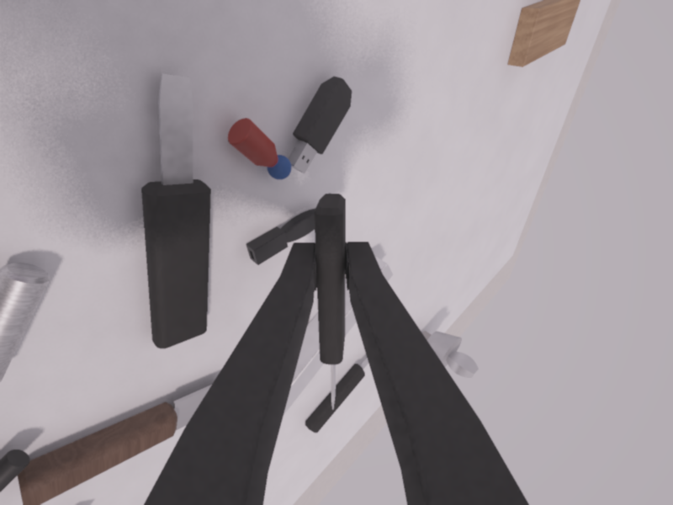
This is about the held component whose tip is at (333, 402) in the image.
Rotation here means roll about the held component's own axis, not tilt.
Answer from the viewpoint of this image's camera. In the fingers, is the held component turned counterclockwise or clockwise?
Clockwise
